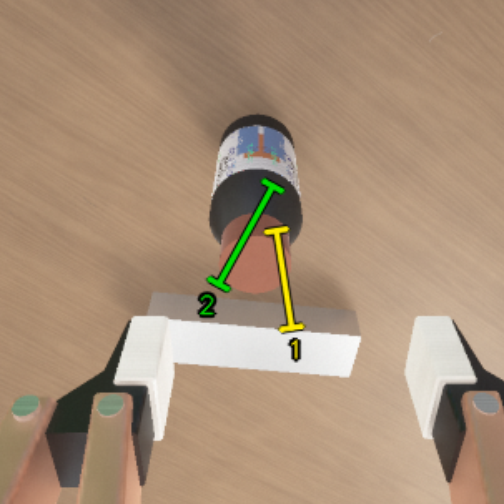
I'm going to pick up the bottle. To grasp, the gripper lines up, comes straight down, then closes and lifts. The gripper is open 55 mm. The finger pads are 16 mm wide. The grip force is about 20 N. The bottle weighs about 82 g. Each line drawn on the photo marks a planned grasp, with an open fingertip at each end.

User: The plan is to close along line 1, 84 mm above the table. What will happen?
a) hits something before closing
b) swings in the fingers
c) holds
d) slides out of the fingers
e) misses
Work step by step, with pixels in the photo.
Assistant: Open fingertips: (276, 230) and (291, 327)
Way in: a finger hits the bottle at (284, 247).
Answer: a
